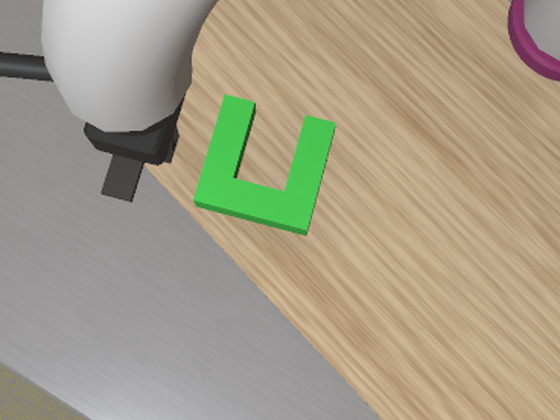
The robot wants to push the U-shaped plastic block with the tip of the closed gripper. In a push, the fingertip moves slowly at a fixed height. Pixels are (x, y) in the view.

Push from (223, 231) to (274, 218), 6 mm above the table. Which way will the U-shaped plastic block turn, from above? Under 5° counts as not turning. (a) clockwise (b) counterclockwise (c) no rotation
b
